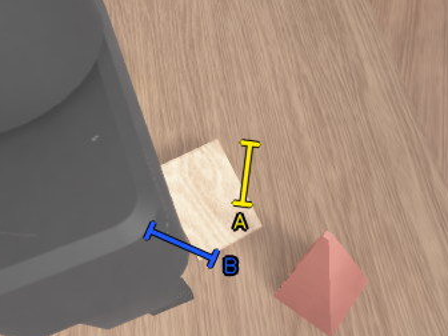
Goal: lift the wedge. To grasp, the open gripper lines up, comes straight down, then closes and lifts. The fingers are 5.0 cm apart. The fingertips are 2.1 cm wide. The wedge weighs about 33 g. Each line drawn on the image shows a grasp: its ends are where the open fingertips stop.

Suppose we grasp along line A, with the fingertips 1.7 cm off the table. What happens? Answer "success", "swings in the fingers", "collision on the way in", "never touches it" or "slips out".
slips out
